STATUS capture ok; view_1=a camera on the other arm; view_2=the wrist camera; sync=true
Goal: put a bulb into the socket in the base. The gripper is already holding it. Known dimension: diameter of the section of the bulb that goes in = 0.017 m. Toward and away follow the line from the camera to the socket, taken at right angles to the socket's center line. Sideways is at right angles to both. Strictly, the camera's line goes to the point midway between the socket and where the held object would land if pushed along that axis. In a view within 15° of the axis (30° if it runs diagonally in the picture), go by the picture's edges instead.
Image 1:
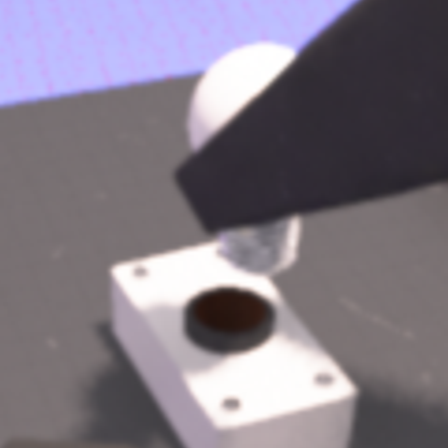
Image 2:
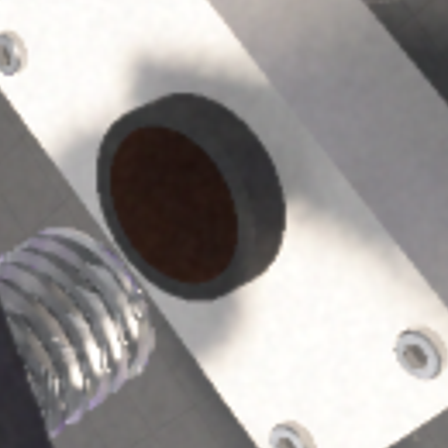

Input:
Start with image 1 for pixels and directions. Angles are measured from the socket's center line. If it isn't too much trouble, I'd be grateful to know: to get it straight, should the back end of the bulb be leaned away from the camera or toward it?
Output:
Away
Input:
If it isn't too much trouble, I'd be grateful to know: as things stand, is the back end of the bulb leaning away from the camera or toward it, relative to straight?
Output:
Toward
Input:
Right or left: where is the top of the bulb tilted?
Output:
left
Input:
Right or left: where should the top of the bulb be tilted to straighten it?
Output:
right
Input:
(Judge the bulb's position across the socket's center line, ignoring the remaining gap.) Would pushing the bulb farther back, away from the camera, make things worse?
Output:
No
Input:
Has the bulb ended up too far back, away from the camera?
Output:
No
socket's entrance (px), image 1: (229, 310)
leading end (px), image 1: (257, 254)
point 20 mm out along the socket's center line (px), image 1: (235, 239)
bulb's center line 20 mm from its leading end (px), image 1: (259, 182)
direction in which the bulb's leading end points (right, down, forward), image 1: [0.12, 0.63, 0.77]
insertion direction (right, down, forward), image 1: [0.04, 0.72, 0.70]
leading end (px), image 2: (92, 299)
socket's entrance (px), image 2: (171, 205)
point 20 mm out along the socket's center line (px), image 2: (37, 272)
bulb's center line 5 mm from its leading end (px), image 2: (56, 324)
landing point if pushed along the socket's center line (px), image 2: (218, 233)
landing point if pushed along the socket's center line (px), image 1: (251, 321)
